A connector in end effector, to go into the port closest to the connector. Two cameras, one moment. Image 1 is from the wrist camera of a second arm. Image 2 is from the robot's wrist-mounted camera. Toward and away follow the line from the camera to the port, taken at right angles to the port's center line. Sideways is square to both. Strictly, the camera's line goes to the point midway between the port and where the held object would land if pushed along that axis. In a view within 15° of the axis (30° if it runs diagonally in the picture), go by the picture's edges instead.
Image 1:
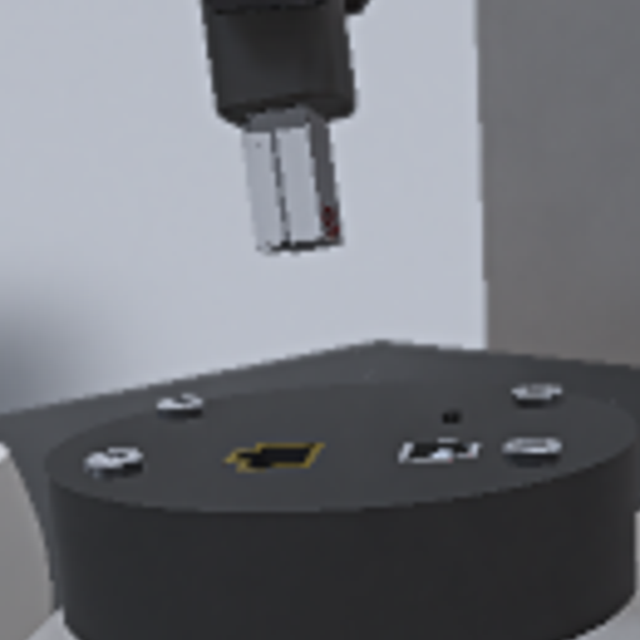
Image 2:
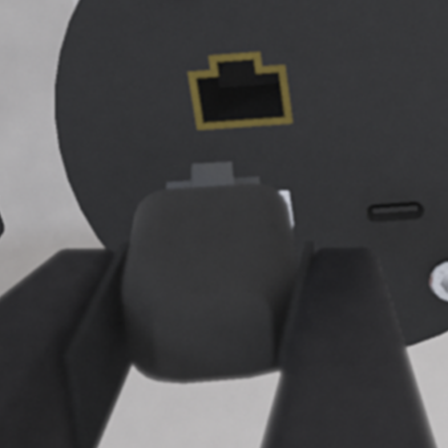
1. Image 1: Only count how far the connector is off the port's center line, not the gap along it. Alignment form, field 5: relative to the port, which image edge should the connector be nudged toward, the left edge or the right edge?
Left edge
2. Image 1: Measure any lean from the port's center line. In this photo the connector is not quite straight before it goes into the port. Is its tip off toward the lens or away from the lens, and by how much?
Toward the lens, 11°
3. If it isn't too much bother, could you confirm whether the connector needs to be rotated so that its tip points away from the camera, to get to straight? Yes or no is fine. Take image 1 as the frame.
Yes
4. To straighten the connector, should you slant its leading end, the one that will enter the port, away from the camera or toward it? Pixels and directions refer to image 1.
away
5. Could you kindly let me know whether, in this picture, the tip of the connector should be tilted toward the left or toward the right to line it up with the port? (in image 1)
The tip should be tilted toward the left.
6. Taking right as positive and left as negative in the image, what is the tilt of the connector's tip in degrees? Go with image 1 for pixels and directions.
4°
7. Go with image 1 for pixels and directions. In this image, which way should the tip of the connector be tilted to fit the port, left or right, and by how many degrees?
Left, 4 degrees
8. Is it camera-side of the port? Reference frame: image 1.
Yes.
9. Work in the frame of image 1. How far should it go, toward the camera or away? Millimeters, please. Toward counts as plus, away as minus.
-1 mm
